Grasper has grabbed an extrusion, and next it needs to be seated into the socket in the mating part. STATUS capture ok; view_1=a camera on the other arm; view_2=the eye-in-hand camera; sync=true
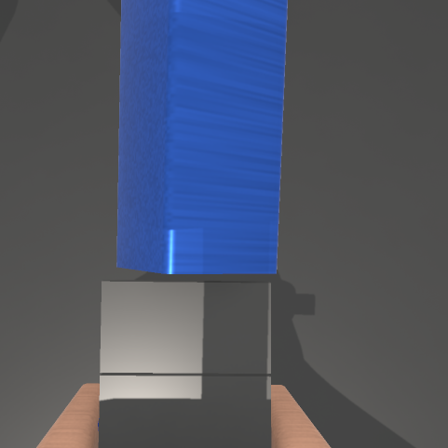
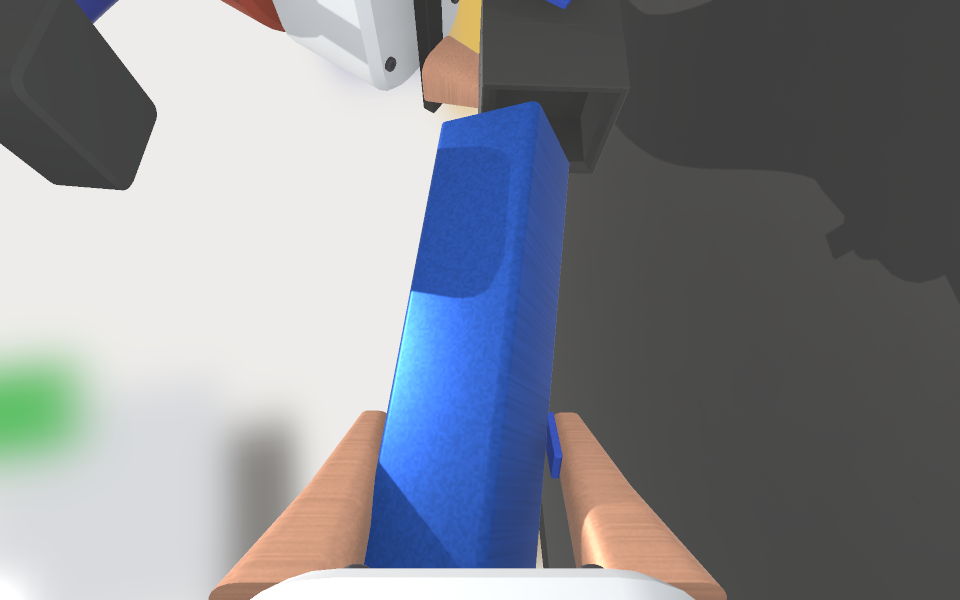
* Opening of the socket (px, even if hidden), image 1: (185, 284)
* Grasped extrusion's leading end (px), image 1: (193, 270)
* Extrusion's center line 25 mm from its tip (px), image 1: (196, 167)
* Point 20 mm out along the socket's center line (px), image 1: (185, 210)
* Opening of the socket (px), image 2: (545, 134)
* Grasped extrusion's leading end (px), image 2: (507, 145)
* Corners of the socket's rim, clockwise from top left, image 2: (496, 95), (610, 98), (584, 166), (490, 164)
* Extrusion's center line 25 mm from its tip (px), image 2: (497, 219)
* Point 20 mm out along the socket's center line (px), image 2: (547, 192)
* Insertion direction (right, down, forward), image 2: [0.01, -0.94, 0.35]
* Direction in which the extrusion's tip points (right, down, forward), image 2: [0.13, -0.93, 0.34]
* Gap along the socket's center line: 3 mm
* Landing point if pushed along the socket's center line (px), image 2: (507, 137)
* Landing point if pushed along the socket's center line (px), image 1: (193, 282)

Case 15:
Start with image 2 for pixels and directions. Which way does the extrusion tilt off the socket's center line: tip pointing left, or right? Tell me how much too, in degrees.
Right, 7°

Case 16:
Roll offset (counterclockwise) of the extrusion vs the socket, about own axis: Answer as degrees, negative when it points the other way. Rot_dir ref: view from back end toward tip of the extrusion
28

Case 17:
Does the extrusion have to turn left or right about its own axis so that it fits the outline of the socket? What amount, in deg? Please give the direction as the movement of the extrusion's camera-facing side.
Right, 28°

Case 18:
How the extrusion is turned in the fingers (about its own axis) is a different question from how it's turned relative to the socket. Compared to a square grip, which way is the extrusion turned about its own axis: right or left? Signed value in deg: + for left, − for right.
28

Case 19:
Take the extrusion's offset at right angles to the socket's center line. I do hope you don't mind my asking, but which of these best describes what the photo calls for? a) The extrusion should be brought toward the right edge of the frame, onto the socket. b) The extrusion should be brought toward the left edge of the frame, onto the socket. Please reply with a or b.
a

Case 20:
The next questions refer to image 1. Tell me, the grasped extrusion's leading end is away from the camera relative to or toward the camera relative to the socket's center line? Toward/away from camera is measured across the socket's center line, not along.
Toward

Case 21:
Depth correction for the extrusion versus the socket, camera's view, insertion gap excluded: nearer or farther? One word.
farther

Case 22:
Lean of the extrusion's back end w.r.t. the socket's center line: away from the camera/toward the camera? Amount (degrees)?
Toward, 7°

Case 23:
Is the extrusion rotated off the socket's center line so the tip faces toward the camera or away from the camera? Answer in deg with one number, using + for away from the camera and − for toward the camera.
7

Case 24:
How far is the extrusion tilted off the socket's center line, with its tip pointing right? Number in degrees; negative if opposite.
-1

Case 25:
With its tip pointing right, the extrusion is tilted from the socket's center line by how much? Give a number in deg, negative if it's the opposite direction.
-1
